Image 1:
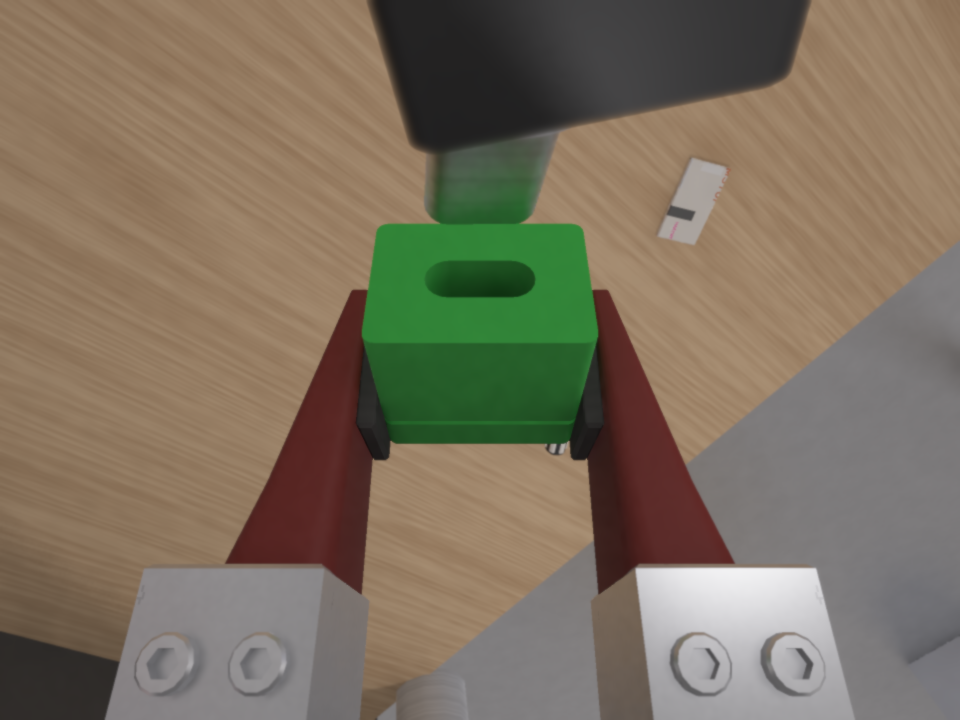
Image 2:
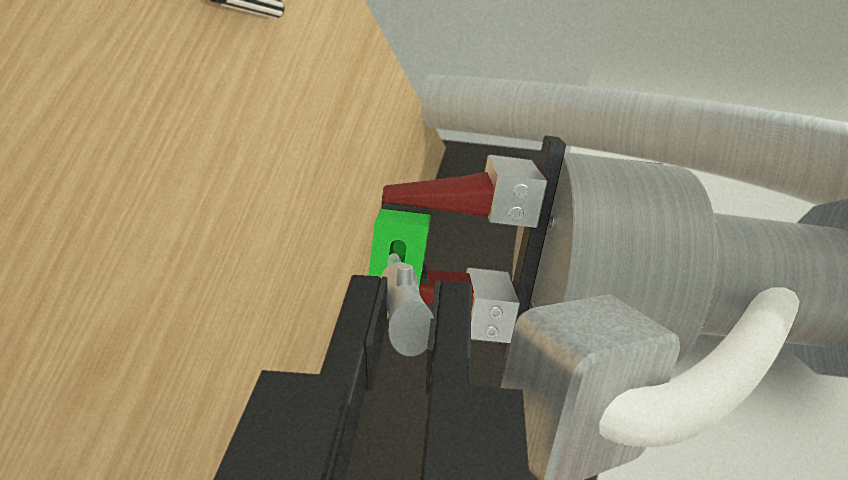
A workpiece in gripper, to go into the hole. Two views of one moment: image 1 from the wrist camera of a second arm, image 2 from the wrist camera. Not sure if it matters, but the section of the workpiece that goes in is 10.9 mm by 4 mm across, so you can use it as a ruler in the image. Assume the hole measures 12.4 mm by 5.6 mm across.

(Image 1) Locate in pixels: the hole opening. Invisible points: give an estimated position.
[479, 278]

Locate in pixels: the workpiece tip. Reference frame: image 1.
[479, 207]

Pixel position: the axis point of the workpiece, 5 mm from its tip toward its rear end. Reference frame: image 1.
[485, 173]

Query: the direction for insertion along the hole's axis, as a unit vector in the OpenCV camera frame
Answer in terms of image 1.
[0.00, 0.57, 0.82]

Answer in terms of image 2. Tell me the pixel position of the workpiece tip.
[393, 268]

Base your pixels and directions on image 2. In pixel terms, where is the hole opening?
[396, 256]

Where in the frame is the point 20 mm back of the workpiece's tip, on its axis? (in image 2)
[400, 291]

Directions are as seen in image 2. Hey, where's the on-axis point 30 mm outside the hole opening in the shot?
[385, 296]

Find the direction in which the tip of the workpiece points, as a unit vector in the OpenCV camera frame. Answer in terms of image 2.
[-0.15, -0.28, 0.95]

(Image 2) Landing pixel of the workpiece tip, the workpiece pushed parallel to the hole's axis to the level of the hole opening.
[396, 256]

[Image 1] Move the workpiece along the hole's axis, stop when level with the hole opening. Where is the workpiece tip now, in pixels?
[479, 278]

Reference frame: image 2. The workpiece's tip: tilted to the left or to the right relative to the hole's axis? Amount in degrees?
11° left

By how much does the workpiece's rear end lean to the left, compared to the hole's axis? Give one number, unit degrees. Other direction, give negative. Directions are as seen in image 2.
-11

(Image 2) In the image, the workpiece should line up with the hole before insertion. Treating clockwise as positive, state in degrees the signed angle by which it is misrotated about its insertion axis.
-6°

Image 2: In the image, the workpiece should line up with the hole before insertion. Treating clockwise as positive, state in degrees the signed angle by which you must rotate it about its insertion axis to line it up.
+6°

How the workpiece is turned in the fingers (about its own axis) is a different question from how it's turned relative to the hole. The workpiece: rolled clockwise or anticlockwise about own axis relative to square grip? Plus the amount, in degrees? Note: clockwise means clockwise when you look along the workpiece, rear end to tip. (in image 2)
1° anticlockwise

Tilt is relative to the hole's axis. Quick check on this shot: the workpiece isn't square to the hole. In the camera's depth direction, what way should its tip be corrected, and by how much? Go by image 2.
Toward the camera, 8°

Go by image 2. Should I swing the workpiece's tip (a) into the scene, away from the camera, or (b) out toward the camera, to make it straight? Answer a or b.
b

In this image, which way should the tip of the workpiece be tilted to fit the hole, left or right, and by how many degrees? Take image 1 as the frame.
Right, 7 degrees

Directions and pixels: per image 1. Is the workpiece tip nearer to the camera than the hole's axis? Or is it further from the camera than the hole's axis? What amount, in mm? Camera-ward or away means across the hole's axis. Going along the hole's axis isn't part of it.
0.0 mm
